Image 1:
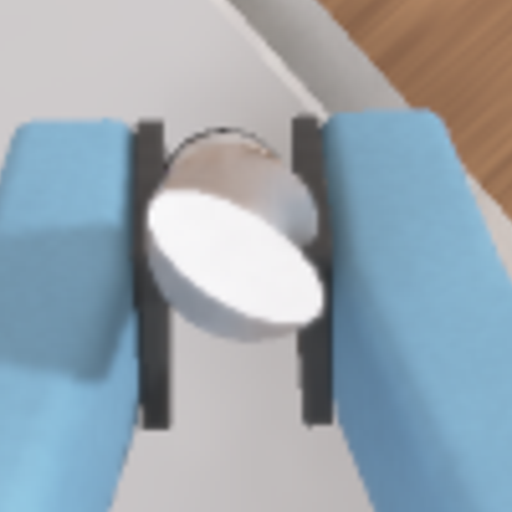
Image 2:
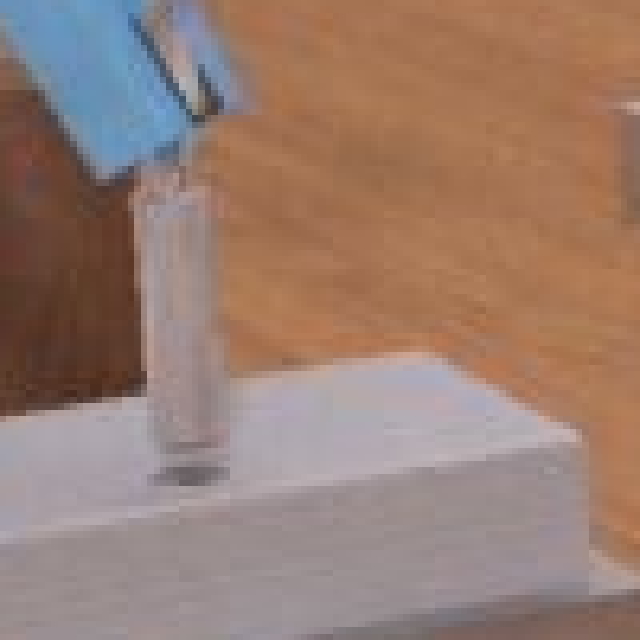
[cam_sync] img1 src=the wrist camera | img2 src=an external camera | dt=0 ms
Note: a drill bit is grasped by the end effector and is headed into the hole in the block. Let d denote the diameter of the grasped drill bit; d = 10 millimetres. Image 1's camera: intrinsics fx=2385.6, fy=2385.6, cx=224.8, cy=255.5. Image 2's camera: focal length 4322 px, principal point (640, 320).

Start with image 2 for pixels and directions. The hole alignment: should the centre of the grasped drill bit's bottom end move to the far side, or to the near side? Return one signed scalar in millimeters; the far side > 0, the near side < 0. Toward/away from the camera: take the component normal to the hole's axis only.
0.2
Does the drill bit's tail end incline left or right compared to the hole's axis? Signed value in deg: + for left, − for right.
0
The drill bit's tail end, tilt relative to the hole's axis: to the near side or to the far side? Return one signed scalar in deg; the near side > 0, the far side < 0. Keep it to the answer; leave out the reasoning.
0
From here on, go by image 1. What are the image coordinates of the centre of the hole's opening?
(223, 195)
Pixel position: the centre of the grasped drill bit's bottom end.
(225, 193)
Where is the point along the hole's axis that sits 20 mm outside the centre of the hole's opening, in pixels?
(224, 206)
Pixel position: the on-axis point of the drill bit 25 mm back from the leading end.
(227, 207)
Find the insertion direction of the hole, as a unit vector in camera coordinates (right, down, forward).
[-0.01, -0.07, 1.00]
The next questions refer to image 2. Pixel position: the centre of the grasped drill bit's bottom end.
(189, 442)
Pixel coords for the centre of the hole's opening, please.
(190, 476)
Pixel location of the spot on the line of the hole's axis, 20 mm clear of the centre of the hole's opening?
(178, 329)
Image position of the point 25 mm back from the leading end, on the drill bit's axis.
(175, 258)
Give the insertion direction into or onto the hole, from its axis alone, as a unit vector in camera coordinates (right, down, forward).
[0.05, 0.97, 0.24]
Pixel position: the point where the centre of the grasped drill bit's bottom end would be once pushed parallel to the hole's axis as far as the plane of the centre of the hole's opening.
(192, 476)
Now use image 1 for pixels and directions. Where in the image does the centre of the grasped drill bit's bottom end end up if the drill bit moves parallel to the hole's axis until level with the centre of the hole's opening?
(224, 190)
